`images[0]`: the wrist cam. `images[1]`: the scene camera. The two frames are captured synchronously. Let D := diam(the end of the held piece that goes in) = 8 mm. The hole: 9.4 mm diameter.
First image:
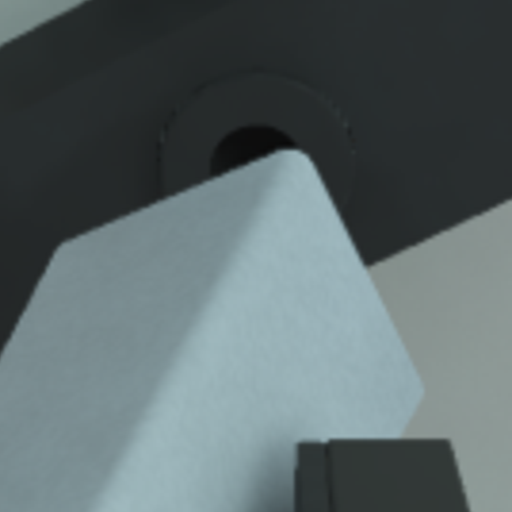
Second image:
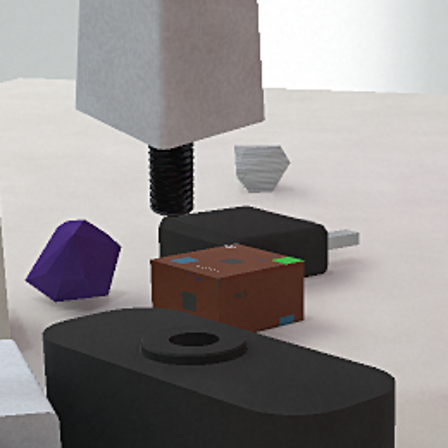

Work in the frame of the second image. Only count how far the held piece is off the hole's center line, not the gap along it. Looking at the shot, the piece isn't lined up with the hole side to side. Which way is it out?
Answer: Left

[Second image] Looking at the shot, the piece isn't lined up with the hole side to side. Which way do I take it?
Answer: Right

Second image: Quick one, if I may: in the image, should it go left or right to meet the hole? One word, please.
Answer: right

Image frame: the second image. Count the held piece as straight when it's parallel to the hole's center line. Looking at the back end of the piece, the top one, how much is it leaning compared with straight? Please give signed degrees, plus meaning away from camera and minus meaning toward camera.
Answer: -14°

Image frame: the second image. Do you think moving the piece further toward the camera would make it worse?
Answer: No

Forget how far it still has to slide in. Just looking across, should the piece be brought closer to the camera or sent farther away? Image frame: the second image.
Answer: closer

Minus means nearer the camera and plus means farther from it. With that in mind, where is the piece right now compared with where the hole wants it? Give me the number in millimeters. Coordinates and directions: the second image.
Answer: +1.1 mm
